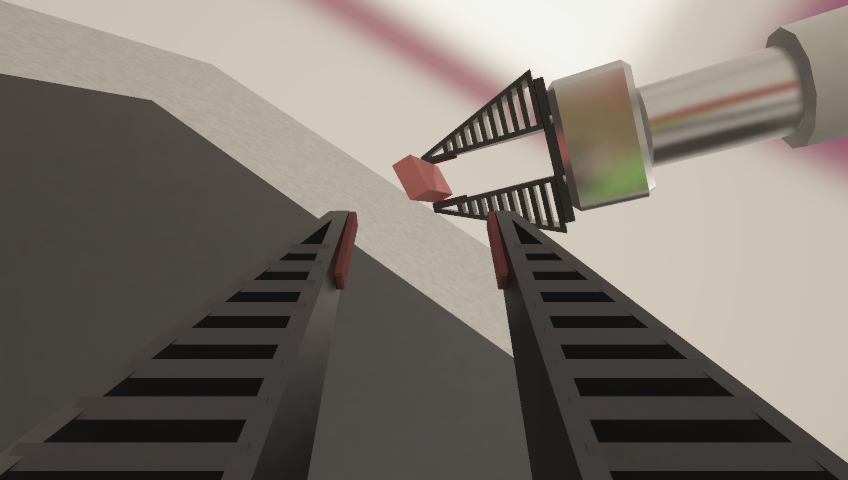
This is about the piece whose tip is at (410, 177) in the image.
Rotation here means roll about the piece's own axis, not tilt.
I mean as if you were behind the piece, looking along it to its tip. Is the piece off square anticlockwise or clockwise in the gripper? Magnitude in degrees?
16° clockwise
